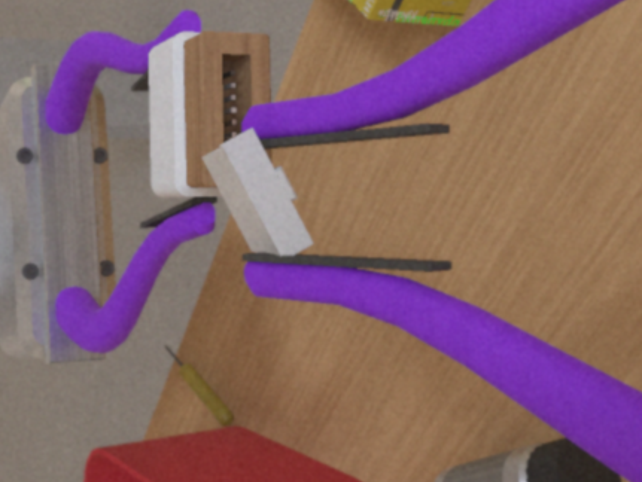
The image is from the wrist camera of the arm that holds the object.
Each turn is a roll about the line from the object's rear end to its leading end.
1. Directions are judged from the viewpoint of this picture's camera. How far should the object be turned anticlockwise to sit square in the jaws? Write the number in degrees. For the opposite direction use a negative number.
-27

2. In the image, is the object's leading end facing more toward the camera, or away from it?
Away

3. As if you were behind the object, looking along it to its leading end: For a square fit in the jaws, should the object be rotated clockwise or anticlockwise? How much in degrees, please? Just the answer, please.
27° clockwise

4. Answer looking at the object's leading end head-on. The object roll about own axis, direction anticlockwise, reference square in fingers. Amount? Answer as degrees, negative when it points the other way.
-27
